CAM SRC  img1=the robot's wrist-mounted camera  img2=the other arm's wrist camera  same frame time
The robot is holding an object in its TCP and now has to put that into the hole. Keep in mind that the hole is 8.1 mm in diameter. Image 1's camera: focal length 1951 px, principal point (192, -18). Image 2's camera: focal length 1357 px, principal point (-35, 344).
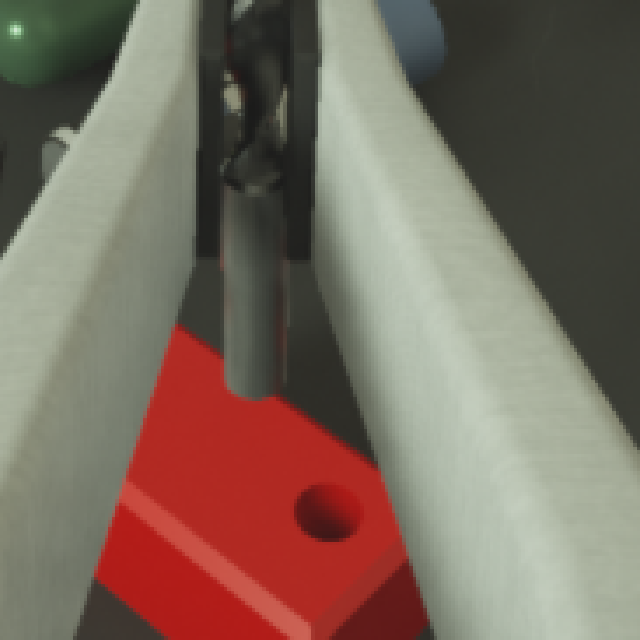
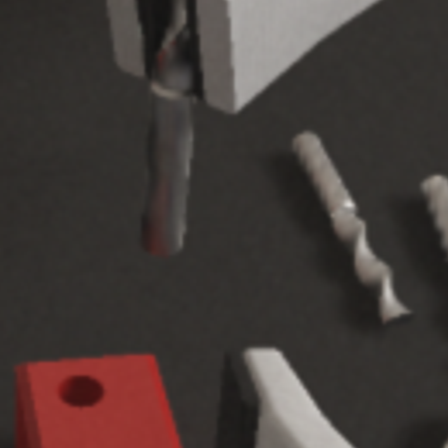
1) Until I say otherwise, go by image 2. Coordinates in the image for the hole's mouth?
(80, 391)

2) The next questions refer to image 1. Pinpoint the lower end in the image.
(255, 380)

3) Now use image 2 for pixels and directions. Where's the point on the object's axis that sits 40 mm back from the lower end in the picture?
(179, 15)

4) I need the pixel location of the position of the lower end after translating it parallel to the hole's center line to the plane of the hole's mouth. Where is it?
(147, 394)

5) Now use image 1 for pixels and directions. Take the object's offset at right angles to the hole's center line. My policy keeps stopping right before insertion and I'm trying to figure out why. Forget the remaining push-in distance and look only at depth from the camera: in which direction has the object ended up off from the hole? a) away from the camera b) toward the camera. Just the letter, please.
b

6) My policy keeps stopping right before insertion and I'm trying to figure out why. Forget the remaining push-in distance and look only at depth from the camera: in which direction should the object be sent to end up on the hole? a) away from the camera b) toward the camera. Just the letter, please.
a

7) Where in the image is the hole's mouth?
(328, 512)

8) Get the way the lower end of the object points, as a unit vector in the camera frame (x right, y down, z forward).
[0.02, 0.80, 0.60]

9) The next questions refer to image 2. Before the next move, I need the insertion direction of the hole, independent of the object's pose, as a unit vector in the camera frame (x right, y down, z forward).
[0.02, 0.75, 0.66]

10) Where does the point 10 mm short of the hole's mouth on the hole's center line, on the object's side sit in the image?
(82, 347)

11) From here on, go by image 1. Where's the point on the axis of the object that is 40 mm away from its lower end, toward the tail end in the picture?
(256, 82)

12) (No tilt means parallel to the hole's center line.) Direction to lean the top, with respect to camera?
Toward the camera.

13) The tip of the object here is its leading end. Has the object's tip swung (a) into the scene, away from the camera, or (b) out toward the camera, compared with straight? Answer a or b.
b

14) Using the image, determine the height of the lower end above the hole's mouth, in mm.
31.6 mm

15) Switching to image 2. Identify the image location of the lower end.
(160, 246)

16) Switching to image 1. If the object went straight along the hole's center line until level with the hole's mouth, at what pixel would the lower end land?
(250, 561)

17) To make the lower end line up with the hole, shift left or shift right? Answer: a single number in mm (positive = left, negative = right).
-8.7

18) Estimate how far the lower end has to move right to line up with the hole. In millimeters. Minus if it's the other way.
+8.7

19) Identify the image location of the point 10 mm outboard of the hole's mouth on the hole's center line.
(332, 458)
